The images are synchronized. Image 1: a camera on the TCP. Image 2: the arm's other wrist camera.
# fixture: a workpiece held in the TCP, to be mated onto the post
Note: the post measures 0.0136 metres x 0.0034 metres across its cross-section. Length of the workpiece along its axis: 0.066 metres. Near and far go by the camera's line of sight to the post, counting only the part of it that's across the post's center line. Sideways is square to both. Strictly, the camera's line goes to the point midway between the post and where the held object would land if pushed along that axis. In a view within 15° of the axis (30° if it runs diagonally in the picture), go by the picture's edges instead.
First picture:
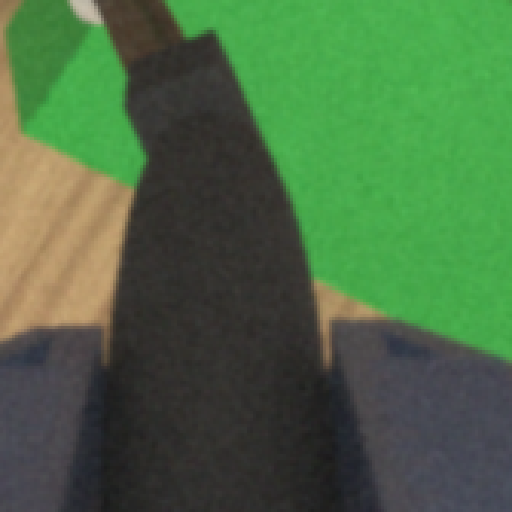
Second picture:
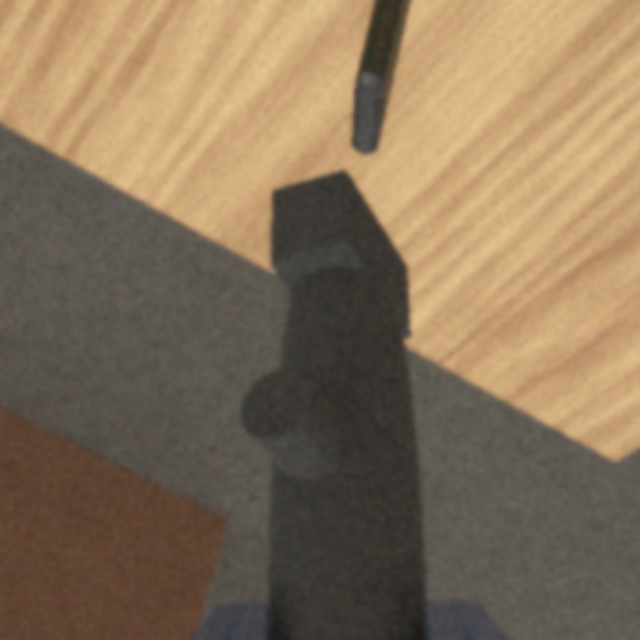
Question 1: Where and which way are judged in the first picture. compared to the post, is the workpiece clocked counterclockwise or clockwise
counterclockwise
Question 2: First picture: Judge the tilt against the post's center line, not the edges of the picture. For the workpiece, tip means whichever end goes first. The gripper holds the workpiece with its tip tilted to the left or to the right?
The tip is tilted to the right.
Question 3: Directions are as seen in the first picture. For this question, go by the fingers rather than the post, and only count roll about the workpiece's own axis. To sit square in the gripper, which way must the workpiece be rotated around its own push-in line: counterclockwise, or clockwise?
It must be rotated clockwise, by 22 degrees.
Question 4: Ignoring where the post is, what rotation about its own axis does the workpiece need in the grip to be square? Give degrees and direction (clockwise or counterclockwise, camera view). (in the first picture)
22° clockwise
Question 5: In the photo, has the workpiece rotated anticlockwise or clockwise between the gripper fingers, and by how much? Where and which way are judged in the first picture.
It has rotated 22° anticlockwise between the fingers.
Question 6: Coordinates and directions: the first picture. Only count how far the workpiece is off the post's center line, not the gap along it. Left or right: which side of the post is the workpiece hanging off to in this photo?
right
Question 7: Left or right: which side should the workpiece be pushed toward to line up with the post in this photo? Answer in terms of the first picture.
left
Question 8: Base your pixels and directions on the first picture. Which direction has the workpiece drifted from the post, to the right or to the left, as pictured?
It has drifted to the right.
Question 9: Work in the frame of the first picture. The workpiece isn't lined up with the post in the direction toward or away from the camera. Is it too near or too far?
Too near
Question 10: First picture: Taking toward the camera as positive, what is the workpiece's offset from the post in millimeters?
2.5 mm
